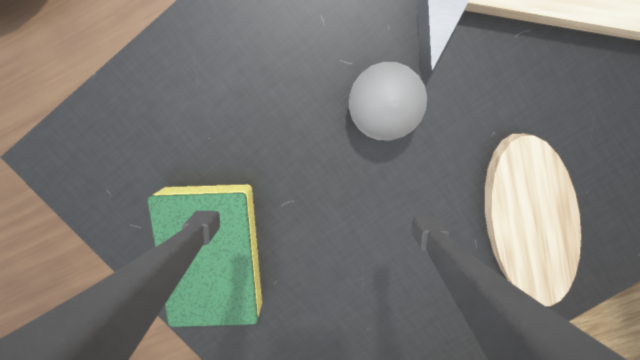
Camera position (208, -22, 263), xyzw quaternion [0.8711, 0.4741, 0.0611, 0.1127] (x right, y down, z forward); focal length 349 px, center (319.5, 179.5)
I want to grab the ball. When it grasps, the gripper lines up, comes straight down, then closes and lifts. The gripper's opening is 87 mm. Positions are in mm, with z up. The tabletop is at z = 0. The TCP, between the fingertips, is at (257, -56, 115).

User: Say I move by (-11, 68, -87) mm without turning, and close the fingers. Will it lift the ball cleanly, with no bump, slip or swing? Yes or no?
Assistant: Yes
